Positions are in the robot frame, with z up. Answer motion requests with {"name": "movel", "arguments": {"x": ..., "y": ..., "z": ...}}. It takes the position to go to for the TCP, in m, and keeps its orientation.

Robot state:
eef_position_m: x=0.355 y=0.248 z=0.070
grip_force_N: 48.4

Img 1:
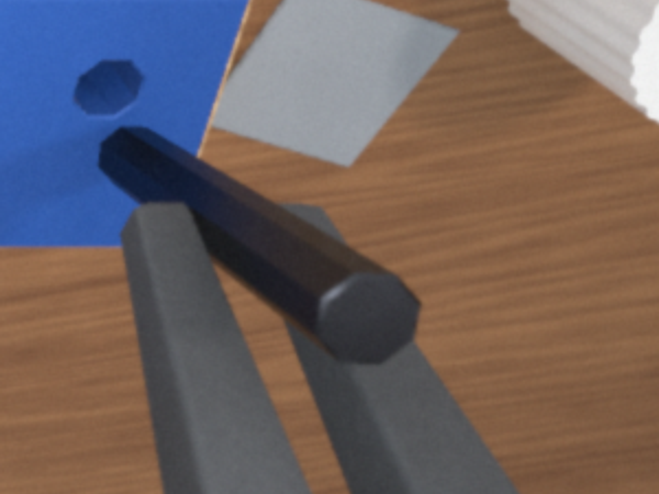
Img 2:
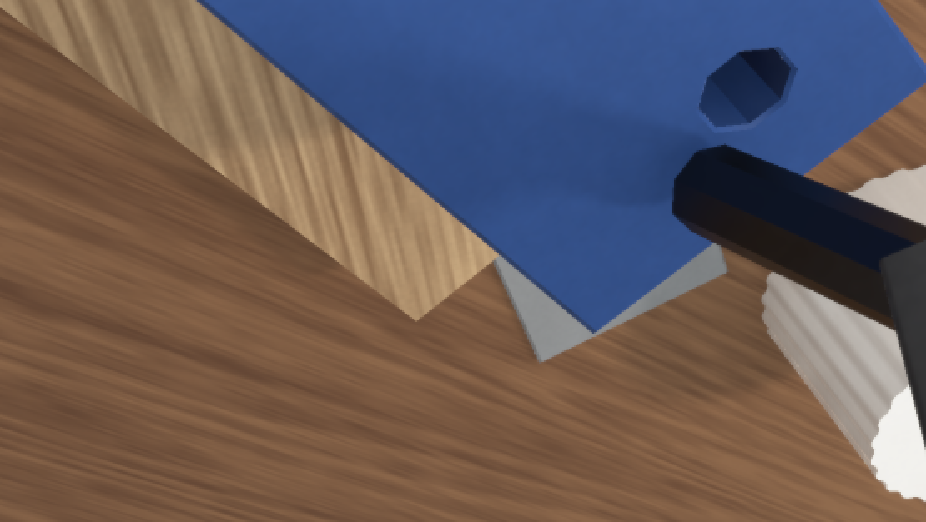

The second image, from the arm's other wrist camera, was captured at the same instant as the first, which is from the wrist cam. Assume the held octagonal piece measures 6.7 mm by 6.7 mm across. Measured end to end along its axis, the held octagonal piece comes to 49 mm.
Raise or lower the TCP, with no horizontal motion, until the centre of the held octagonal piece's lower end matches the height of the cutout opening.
{"name": "movel", "arguments": {"x": 0.355, "y": 0.248, "z": 0.068}}

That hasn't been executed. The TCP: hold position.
{"name": "movel", "arguments": {"x": 0.355, "y": 0.248, "z": 0.070}}

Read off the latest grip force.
48.4 N
